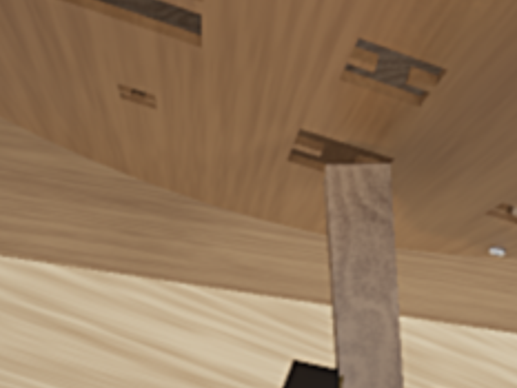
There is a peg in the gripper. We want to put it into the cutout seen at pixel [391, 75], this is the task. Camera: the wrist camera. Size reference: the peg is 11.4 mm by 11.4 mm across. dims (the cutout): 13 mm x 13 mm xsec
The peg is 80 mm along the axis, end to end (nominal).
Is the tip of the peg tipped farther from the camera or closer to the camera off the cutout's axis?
Closer
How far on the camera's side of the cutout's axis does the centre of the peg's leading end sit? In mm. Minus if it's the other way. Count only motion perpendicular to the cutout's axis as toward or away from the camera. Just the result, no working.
-29.0
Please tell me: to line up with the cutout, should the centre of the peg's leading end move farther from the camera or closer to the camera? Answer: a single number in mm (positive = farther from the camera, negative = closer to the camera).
-29.0
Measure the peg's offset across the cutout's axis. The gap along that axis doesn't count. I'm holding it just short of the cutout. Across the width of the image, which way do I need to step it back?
To the right.
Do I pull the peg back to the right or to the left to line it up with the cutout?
right
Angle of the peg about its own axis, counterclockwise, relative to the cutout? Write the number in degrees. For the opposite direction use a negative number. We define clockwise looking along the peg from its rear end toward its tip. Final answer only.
8
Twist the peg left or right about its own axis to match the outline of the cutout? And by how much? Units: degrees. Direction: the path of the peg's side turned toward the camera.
Right, 8°
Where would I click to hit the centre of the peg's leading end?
(355, 172)
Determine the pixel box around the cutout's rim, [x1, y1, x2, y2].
[340, 38, 444, 106]
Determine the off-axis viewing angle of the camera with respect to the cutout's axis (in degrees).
63°
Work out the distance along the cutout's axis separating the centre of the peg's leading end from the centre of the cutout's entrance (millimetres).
4.7 mm
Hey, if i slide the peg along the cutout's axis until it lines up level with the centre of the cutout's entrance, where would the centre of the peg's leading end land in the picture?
(360, 147)
